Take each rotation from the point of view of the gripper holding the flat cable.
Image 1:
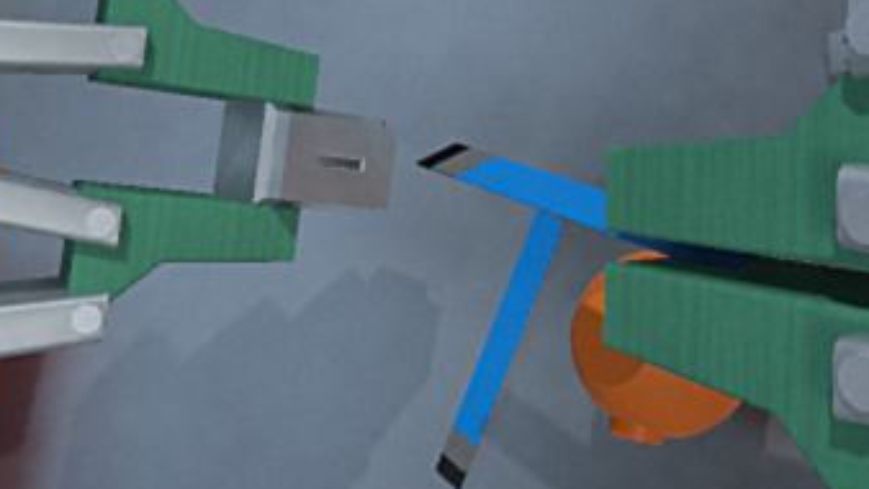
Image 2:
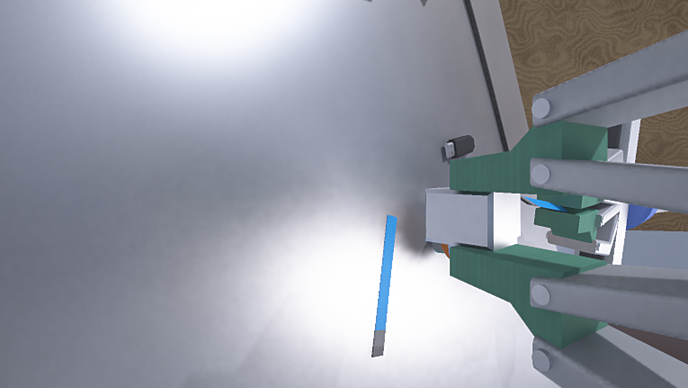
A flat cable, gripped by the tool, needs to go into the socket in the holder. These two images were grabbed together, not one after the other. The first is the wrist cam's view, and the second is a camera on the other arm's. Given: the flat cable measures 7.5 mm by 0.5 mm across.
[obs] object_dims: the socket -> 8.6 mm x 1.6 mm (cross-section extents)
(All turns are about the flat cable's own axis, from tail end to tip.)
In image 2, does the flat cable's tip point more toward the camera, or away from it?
Toward
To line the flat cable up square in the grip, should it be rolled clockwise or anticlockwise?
Clockwise
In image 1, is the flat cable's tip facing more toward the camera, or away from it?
Away
